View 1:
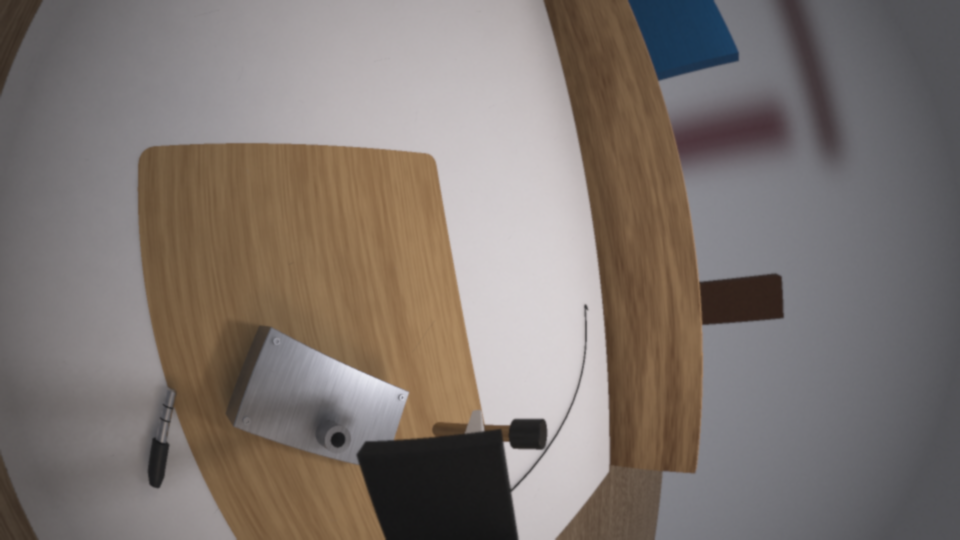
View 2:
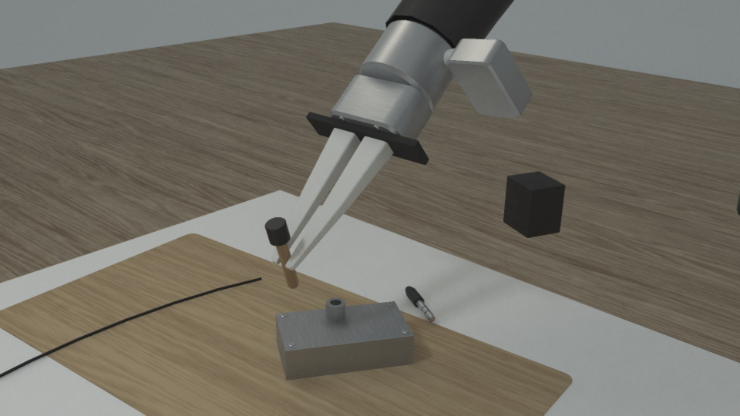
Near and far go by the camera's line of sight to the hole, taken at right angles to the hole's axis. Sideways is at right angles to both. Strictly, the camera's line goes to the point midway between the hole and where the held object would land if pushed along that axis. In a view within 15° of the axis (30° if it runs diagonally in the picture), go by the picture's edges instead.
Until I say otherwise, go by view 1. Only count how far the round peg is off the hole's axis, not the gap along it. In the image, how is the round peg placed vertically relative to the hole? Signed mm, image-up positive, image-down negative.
+26 mm
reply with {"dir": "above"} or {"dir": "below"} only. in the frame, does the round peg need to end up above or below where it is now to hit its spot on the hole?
{"dir": "below"}
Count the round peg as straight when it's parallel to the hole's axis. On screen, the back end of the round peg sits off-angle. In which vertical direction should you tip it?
Down
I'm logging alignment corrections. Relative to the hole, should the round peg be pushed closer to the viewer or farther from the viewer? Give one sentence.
It should be pushed closer to the viewer.
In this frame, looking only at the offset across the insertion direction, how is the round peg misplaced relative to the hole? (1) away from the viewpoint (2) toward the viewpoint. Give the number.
1
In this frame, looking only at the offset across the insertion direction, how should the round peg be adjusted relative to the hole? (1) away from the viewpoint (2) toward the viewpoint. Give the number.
2
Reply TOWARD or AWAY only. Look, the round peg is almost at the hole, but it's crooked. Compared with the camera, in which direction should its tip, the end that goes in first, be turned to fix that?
AWAY
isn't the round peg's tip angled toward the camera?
yes
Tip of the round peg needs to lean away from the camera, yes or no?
Yes
